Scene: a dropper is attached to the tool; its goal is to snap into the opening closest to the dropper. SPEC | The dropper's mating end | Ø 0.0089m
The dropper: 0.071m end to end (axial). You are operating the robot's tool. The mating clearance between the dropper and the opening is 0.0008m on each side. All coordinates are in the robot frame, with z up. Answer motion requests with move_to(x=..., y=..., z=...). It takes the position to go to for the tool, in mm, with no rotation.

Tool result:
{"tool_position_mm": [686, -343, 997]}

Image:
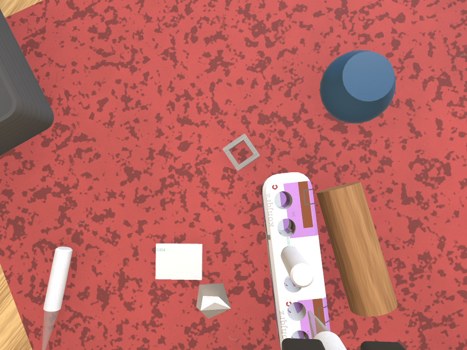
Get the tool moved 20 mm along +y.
move_to(x=686, y=-323, z=997)
